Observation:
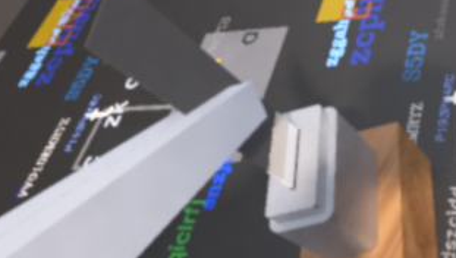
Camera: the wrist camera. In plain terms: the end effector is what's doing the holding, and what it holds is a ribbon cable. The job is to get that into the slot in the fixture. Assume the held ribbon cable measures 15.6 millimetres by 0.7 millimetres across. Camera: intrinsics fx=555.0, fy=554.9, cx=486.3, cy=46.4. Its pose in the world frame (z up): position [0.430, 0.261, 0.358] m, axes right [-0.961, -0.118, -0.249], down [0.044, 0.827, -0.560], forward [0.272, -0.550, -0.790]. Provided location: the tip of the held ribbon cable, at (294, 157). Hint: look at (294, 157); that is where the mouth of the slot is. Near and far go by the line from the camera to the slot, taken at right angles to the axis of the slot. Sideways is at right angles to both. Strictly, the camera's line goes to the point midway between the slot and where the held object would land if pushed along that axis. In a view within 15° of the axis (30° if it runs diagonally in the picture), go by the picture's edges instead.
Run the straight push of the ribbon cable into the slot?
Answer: Yes. It's lined up and straight, so slide it straight in.
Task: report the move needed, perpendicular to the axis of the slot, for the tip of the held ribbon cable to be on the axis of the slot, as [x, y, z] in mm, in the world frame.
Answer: [0.0, 0.0, 0.0]
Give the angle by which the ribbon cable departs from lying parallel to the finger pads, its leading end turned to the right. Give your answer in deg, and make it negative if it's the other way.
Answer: 0.0
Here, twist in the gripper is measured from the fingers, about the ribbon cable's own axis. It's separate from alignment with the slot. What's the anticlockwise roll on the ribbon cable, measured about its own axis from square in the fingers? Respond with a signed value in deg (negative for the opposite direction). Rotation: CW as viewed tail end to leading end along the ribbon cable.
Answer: 0.0
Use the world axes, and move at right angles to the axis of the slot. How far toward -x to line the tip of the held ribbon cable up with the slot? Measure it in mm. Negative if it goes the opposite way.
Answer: 0.0
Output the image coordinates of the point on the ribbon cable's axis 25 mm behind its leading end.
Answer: (231, 109)
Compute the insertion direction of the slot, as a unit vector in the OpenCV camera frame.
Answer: [0.25, 0.56, 0.79]
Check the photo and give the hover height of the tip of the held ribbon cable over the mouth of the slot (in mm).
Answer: 0.2 mm
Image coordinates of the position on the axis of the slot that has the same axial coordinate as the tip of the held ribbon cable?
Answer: (294, 157)
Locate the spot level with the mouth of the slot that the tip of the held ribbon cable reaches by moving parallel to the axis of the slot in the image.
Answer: (294, 157)
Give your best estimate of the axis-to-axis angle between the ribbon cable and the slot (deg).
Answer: 0.0°
